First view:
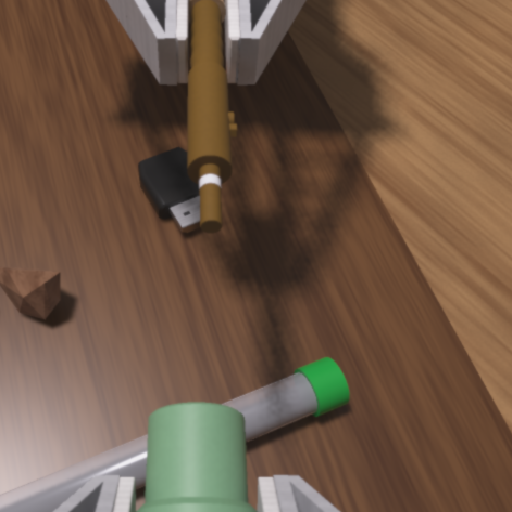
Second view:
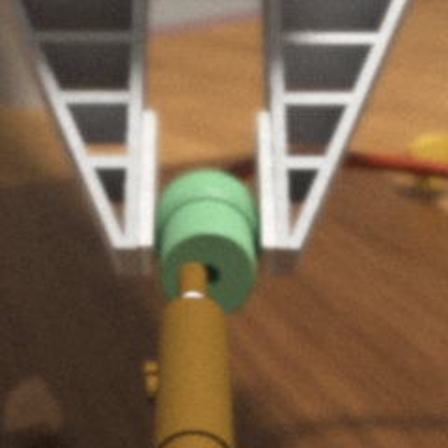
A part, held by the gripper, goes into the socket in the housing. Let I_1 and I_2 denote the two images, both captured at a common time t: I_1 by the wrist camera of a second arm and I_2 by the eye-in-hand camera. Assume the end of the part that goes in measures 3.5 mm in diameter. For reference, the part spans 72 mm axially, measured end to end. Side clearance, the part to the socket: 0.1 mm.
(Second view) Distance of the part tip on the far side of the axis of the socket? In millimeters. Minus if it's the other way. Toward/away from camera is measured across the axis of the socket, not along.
-12.2
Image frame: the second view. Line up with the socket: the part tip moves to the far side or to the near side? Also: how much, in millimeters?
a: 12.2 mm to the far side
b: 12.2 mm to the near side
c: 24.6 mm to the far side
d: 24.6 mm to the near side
a
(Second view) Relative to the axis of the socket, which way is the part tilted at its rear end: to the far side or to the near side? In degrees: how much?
4° to the far side
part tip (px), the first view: (211, 226)
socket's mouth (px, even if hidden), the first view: (196, 417)
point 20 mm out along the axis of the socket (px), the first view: (196, 301)
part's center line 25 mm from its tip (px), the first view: (208, 119)
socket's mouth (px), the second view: (207, 275)
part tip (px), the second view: (192, 274)
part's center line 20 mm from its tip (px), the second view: (192, 364)
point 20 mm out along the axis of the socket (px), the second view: (209, 339)
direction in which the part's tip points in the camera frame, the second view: [-0.02, -0.32, 0.95]
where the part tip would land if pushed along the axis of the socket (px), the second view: (192, 199)
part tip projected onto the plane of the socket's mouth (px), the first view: (213, 388)
